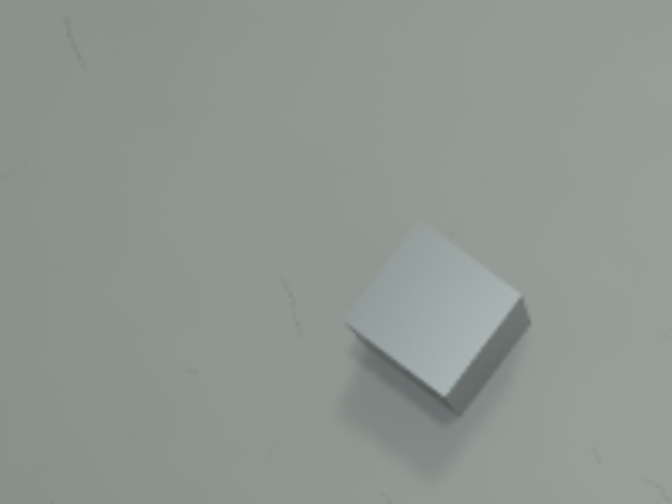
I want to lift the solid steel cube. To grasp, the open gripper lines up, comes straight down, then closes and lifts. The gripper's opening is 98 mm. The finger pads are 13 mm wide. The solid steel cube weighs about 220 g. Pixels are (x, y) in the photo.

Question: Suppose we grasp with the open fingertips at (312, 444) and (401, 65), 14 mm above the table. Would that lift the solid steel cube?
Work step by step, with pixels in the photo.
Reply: Way in: clear.
The fingers overlap it by 17 mm from their tips.
They only catch its edge, so the first finger pushes it aside.
Answer: No.
